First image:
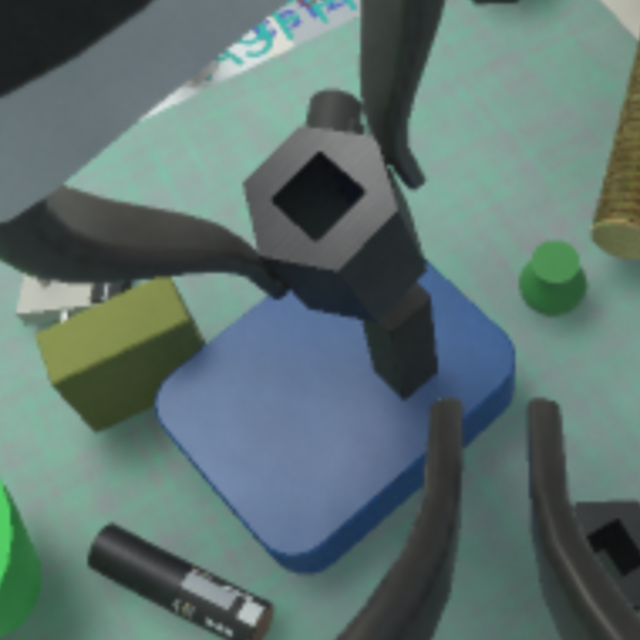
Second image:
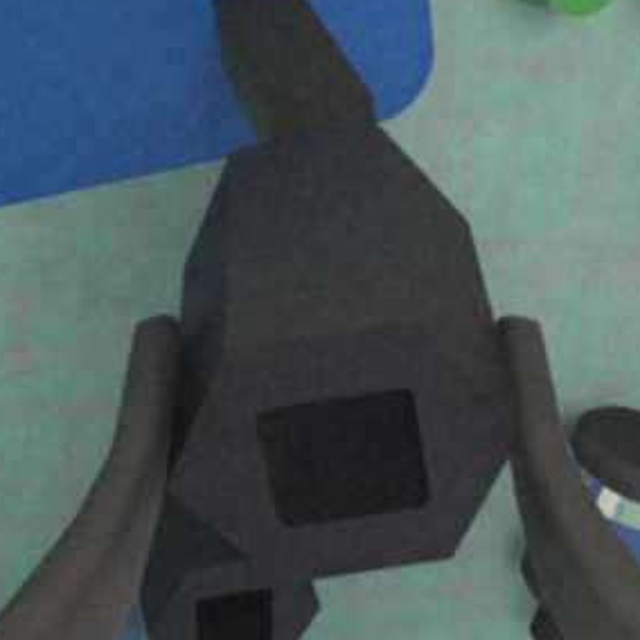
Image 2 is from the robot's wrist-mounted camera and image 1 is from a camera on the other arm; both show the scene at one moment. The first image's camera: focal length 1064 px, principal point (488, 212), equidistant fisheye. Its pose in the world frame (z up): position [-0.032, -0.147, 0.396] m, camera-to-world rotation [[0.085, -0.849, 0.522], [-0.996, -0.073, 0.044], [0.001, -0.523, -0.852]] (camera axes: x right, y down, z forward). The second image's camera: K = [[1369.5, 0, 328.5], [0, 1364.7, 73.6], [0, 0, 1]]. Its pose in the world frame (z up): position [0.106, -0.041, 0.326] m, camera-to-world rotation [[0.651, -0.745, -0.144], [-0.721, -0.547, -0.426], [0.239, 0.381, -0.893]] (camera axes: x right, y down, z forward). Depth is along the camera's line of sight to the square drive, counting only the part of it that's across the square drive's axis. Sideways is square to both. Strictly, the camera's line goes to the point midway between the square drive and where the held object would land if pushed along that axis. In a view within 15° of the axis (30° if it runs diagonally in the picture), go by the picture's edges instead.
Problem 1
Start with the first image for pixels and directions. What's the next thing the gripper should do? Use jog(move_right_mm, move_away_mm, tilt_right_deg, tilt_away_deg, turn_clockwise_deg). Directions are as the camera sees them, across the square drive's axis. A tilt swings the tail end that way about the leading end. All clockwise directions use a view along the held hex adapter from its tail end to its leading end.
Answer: jog(5.7, 1.7, 9, 8, 3)
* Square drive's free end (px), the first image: (393, 296)
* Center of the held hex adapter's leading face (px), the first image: (358, 257)
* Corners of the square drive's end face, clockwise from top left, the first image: (353, 295), (395, 261), (432, 296), (391, 332)
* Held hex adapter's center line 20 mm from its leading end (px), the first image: (334, 221)
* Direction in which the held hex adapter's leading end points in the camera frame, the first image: [0.11, 0.38, 0.92]
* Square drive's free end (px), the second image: (327, 148)
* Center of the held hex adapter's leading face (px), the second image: (325, 242)
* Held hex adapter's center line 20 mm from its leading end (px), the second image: (336, 364)
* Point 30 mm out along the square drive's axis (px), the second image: (398, 275)
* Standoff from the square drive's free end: 23 mm
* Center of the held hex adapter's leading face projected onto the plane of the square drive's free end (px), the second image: (279, 147)
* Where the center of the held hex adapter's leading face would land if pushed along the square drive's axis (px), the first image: (369, 307)
